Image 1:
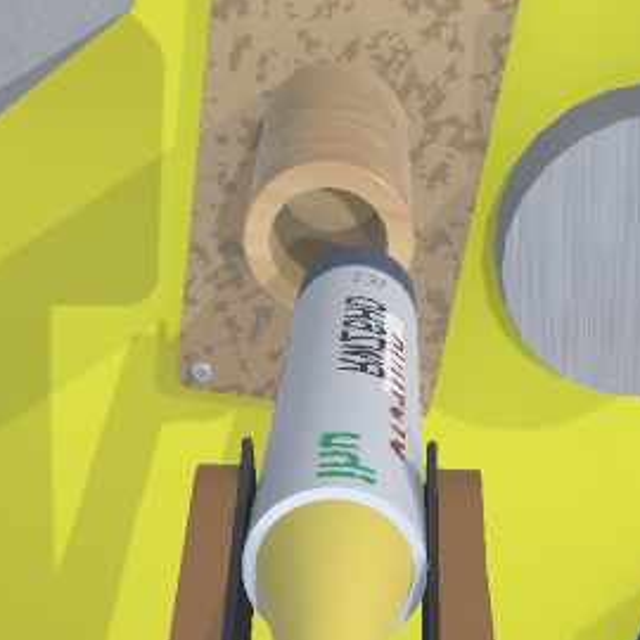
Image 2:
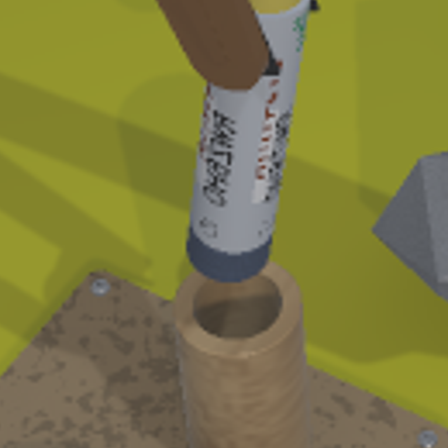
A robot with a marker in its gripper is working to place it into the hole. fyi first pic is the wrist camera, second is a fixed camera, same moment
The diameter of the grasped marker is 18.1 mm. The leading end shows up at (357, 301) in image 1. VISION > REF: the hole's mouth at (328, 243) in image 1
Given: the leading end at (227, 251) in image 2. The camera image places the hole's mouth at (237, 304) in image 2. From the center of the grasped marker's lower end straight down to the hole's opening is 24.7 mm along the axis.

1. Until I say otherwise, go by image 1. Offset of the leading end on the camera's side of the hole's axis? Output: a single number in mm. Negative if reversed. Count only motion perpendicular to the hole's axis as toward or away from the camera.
1.9
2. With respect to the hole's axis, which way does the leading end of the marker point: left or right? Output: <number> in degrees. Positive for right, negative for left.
1
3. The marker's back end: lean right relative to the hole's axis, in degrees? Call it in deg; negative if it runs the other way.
-1
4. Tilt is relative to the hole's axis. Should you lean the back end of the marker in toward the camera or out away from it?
away
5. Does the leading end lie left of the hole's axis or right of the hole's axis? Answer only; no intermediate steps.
right
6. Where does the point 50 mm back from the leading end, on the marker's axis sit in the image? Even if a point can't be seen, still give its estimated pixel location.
(346, 427)
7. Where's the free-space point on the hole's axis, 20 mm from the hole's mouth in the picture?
(325, 296)
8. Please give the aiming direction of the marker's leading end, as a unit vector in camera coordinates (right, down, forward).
[0.00, -0.43, 0.90]
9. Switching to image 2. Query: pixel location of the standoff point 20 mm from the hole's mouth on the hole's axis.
(231, 246)
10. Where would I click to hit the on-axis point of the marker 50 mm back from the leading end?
(248, 103)
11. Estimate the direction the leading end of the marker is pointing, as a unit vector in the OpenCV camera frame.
[-0.17, 0.68, 0.71]
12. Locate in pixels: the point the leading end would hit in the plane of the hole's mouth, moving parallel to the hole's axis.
(234, 322)
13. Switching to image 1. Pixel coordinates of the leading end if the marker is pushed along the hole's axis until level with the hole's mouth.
(358, 235)
